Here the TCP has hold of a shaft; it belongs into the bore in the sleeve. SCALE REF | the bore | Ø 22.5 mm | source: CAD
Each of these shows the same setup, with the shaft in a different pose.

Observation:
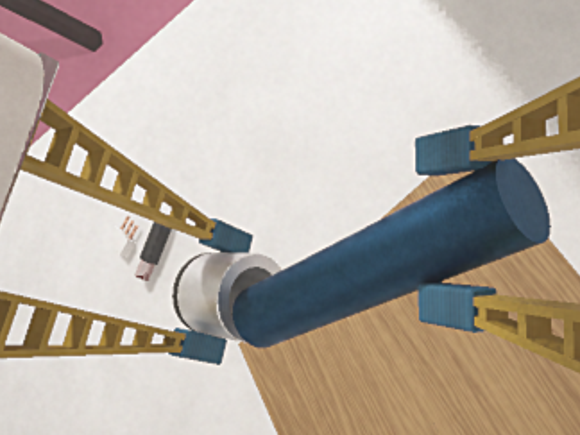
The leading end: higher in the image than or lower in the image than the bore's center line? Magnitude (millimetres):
6.4 mm lower
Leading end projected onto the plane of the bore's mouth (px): [252, 315]

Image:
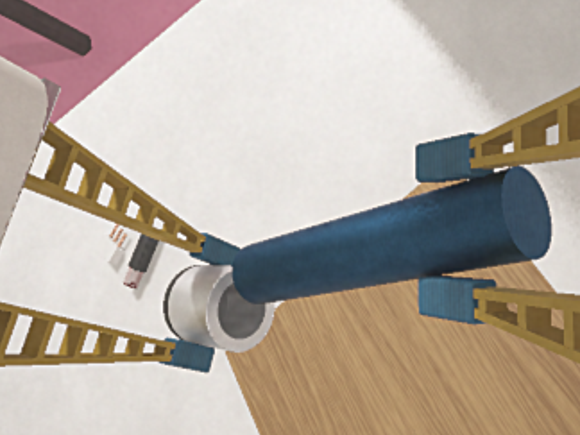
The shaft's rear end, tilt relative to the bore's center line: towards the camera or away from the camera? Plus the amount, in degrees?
4 deg towards
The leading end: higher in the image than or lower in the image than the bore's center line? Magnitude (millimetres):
13.6 mm higher
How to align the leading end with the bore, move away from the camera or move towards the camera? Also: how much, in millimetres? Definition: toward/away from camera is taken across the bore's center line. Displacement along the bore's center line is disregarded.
4.2 mm away
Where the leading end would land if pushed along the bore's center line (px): [237, 272]

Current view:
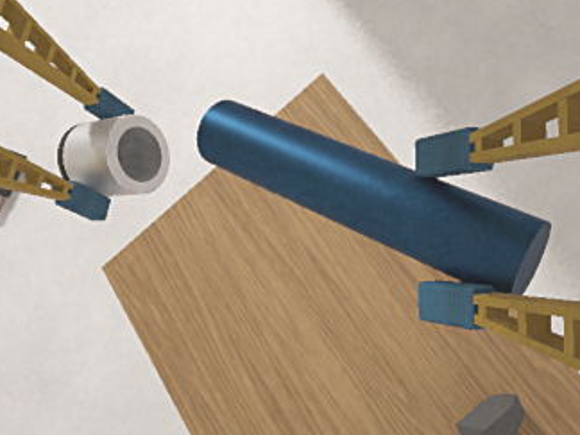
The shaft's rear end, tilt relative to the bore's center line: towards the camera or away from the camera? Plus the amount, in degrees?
6 deg towards
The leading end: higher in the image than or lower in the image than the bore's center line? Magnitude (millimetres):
4.1 mm higher
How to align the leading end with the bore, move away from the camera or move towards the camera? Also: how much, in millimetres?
13.7 mm away
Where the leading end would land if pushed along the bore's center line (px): [110, 147]
